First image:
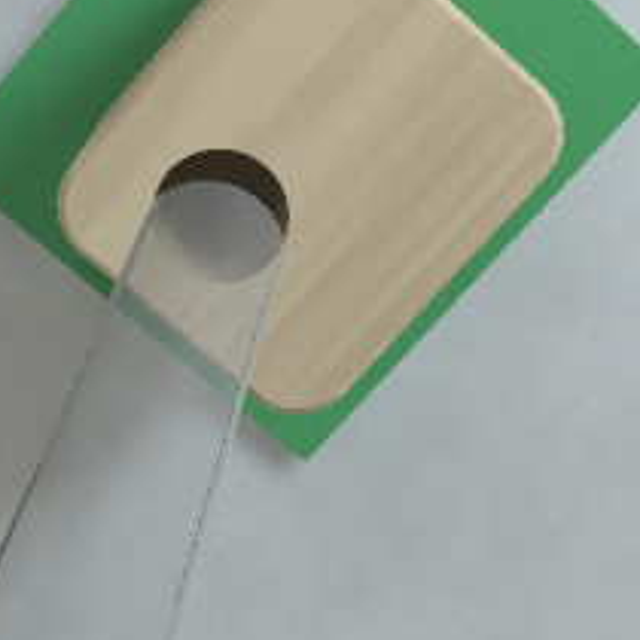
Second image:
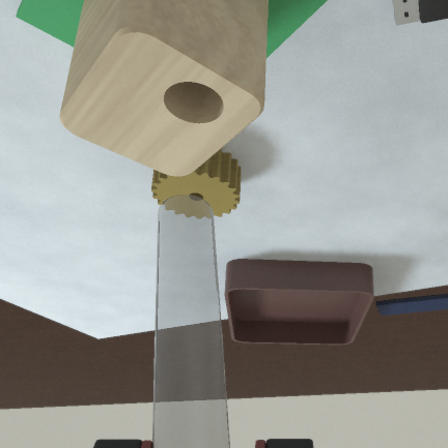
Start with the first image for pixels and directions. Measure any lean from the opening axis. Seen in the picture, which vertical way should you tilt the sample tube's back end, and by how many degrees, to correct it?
Up, 17°
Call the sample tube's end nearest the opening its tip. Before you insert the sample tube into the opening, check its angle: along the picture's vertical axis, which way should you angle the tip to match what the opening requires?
Down
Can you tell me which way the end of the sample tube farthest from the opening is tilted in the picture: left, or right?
Left
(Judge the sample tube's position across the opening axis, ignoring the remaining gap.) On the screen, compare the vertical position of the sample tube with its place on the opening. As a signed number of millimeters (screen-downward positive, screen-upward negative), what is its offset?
-5 mm
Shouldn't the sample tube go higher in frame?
No
